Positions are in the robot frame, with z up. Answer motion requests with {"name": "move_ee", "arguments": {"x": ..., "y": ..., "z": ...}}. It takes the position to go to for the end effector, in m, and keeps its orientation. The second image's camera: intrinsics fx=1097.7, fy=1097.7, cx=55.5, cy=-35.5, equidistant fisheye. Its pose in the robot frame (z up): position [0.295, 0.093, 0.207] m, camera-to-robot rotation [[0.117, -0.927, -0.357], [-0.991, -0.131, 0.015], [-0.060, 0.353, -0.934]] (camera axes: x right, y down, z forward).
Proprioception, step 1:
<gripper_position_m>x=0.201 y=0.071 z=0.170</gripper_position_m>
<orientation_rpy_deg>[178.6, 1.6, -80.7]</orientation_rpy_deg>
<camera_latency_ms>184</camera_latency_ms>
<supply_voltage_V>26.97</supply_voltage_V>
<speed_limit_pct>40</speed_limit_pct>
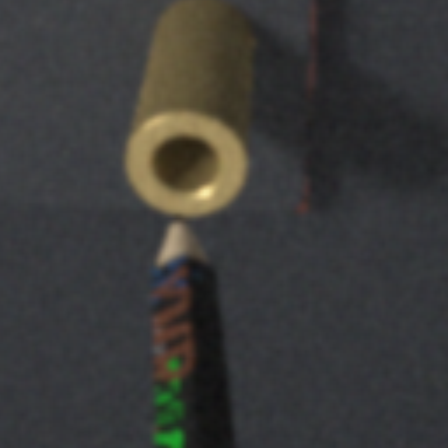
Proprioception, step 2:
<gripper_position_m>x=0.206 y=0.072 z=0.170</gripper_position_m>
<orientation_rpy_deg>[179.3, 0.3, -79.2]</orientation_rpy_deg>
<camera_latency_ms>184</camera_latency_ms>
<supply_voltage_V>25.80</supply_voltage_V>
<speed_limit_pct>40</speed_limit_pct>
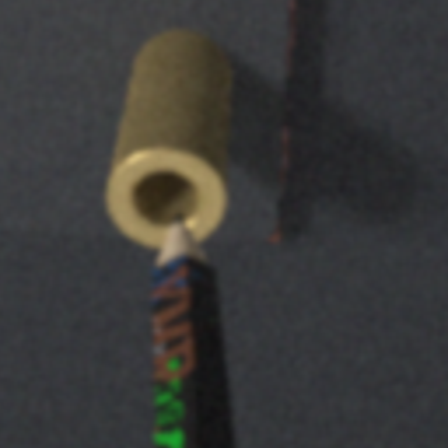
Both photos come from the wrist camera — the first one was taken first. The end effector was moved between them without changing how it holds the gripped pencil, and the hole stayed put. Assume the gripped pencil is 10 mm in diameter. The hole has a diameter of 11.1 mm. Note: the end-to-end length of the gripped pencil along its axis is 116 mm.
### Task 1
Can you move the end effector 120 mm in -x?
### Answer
{"name": "move_ee", "arguments": {"x": 0.086, "y": 0.072, "z": 0.170}}
